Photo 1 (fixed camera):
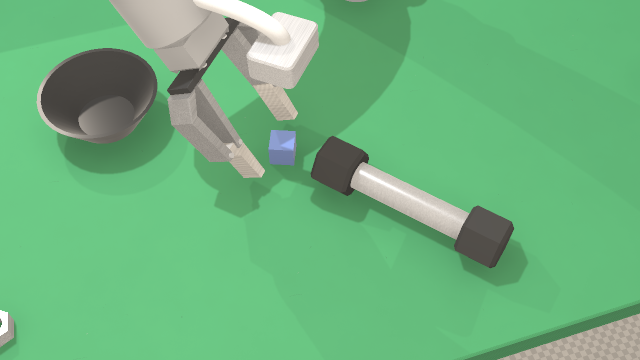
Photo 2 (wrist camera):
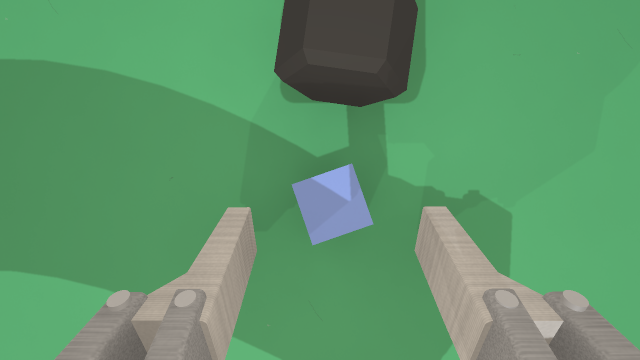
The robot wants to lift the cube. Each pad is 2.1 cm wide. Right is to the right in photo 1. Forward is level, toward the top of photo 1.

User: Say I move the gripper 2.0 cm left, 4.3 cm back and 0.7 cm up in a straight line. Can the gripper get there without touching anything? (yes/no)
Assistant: no
